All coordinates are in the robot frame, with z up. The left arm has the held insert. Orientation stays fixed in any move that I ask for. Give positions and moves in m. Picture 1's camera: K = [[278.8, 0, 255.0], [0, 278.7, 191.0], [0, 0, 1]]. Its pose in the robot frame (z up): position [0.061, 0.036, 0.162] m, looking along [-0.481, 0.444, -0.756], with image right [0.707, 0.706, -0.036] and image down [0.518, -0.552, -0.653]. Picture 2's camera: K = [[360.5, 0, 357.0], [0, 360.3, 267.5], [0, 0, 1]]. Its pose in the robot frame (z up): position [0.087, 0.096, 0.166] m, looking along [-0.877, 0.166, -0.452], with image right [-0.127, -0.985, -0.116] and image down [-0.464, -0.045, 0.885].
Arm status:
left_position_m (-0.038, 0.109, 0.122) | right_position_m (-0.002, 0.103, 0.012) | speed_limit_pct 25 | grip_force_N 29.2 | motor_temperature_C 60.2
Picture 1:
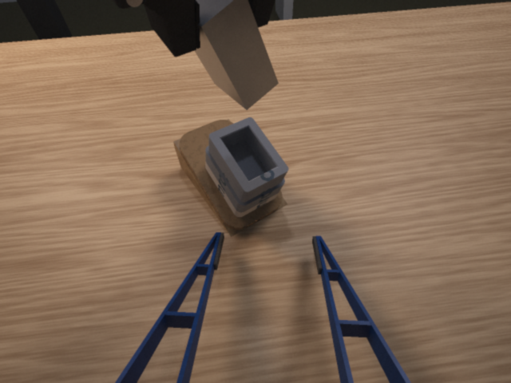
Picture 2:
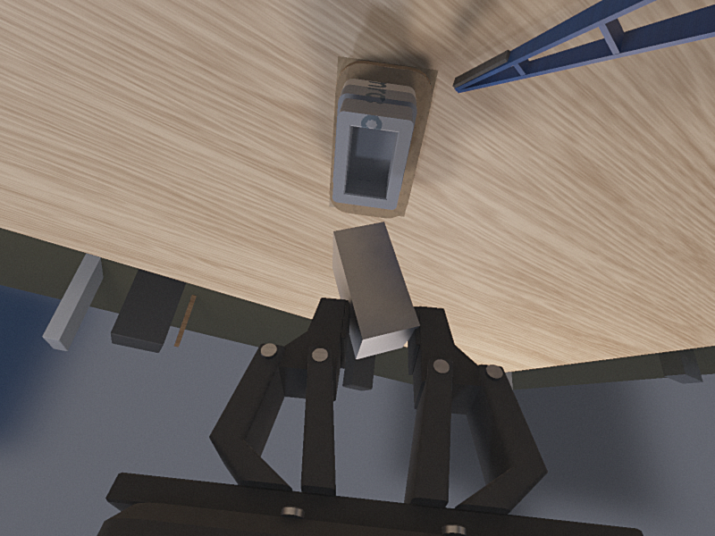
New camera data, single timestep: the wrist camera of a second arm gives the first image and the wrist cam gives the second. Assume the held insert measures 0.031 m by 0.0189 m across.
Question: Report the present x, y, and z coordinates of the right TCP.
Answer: (-0.002, 0.103, 0.012)

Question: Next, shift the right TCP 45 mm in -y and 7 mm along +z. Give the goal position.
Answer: (-0.002, 0.058, 0.019)

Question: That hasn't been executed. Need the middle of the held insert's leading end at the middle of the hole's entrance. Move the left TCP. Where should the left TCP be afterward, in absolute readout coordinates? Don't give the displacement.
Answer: (-0.037, 0.108, 0.080)

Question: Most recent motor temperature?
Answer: 60.2 C
